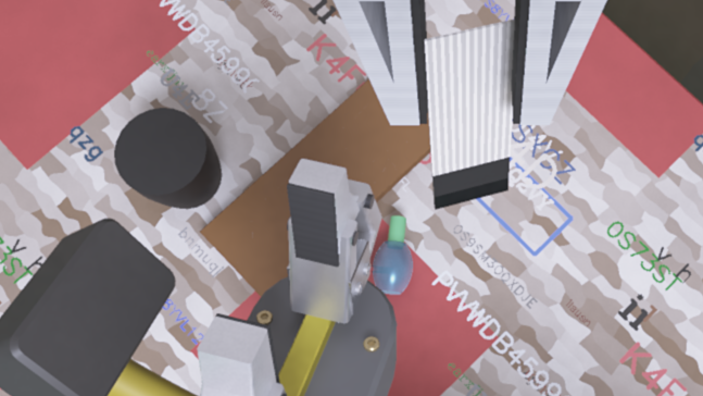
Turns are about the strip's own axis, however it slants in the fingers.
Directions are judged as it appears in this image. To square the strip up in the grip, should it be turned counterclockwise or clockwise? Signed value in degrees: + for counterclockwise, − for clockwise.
-18.0
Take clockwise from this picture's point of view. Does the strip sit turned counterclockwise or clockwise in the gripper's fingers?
Counterclockwise
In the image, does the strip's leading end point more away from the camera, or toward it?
Away
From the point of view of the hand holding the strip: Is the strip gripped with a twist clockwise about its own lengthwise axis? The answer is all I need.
No
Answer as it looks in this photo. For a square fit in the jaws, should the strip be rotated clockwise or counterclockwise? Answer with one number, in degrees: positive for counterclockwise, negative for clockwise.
-18.0
